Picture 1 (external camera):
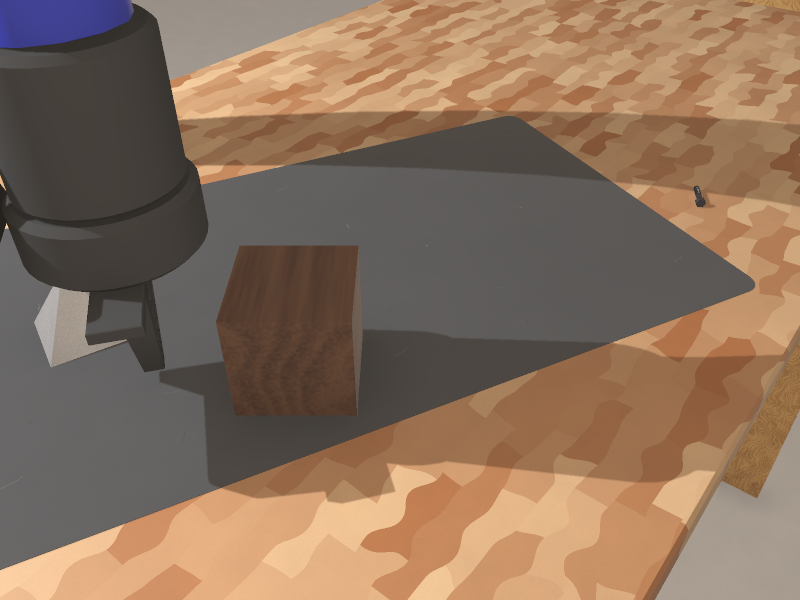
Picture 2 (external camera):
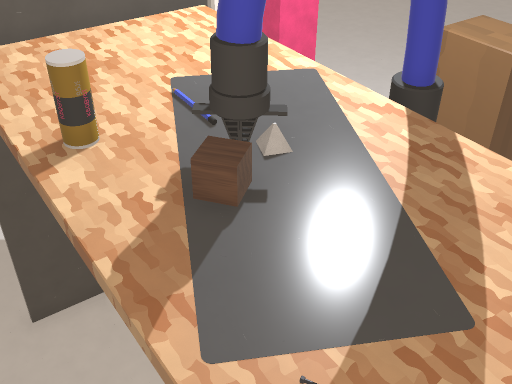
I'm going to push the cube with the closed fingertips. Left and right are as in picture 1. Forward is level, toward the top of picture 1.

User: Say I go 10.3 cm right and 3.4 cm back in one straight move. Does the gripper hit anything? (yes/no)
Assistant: yes
